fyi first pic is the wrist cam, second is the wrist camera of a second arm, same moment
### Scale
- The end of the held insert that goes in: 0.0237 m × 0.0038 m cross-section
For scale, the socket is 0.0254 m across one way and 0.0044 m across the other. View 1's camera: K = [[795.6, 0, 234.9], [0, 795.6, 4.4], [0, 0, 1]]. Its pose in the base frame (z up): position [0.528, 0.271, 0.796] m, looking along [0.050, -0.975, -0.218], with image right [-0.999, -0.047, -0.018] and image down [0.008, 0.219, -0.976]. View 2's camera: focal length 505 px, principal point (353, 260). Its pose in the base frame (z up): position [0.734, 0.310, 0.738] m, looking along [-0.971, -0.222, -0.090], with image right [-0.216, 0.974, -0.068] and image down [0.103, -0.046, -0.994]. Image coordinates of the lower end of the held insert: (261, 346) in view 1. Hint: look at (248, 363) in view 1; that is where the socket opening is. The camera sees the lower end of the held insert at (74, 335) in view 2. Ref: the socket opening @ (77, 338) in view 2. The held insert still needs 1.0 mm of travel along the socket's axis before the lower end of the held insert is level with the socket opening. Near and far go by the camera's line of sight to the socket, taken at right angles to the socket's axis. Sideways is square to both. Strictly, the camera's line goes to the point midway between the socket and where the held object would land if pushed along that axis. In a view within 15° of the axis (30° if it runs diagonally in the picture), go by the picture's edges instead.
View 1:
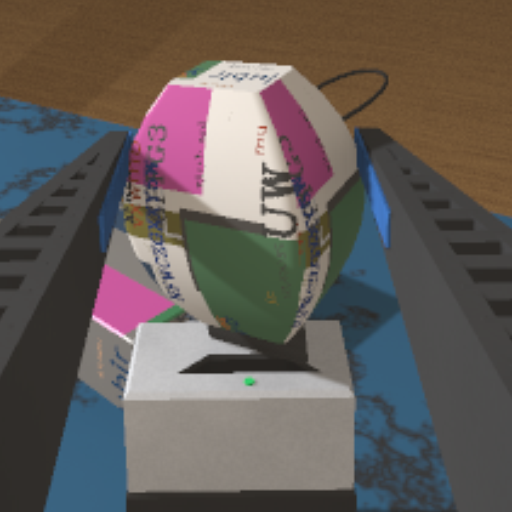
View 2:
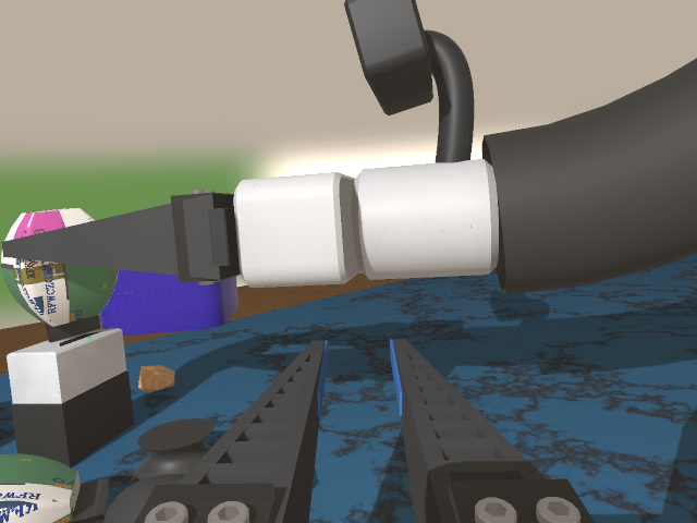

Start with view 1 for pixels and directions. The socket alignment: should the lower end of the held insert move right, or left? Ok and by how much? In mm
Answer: 3 mm left
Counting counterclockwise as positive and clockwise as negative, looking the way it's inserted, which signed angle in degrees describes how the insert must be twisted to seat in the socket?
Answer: 30°
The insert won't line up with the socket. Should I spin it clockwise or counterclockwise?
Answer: Spin it 30° counterclockwise.
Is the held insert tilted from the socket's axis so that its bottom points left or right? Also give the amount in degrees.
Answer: 5° right
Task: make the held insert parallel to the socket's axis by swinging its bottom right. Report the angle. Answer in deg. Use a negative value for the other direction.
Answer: -5
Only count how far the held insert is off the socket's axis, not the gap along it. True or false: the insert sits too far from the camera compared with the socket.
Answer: True
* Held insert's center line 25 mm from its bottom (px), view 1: (249, 238)
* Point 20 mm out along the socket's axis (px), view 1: (247, 275)
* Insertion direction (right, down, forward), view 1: [0.02, 0.98, 0.22]
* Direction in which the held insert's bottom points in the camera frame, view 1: [0.10, 0.97, 0.22]
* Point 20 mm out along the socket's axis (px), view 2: (72, 296)
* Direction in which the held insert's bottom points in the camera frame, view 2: [0.08, 0.98, 0.18]
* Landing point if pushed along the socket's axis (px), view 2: (74, 337)
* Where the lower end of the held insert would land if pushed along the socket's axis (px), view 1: (261, 350)
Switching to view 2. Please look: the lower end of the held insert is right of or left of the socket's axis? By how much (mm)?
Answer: 1 mm left
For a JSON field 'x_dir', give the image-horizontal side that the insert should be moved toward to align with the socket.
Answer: right
